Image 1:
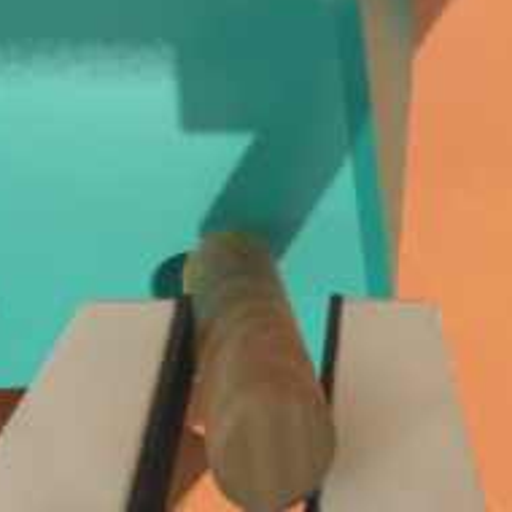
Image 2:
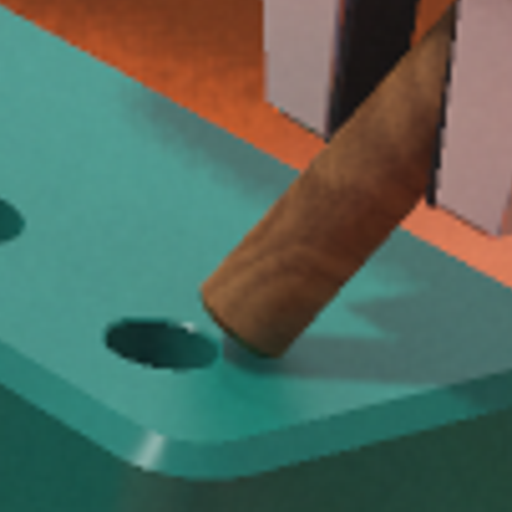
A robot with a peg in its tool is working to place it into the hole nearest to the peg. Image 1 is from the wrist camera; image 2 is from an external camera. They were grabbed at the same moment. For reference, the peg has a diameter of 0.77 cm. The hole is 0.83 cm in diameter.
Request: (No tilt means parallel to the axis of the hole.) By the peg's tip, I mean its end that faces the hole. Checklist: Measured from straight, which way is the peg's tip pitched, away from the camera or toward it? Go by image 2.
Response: The tip is pitched 9° toward the camera.

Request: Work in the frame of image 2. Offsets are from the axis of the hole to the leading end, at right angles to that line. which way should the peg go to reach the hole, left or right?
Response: left

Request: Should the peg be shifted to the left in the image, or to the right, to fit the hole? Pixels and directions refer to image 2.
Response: It should be shifted to the left.

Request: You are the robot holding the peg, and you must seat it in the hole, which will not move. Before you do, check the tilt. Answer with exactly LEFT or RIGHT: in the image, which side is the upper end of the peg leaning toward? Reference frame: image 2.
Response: RIGHT

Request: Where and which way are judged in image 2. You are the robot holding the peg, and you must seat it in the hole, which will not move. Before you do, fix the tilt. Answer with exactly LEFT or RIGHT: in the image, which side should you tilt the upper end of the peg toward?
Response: LEFT

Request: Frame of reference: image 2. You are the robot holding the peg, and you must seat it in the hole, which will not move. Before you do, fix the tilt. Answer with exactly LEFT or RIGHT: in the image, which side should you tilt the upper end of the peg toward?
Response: LEFT
